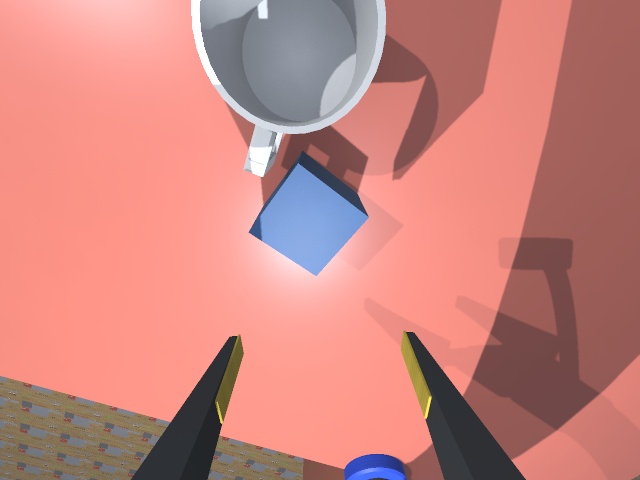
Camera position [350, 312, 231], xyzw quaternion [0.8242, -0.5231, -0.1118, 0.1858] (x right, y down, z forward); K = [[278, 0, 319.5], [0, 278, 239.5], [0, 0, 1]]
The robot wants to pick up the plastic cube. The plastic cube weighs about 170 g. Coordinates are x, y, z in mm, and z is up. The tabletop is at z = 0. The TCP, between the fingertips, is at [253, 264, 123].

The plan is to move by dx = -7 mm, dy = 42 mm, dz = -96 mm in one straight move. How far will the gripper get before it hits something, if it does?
About 76 mm

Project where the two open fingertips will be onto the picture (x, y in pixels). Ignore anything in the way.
[217, 243] and [319, 241]
